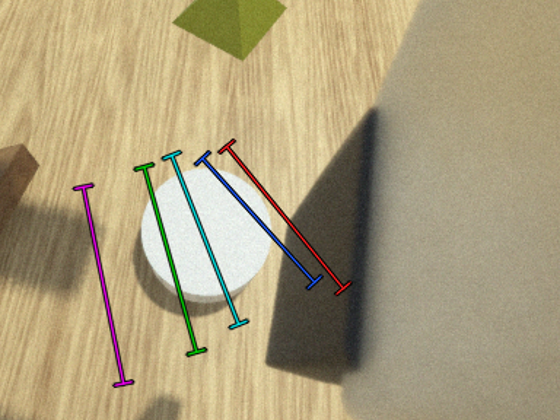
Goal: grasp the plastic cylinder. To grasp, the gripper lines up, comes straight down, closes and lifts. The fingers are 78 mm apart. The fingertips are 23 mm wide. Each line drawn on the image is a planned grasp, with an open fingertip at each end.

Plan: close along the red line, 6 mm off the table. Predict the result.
A finger catches its edge, and pushes it aside.
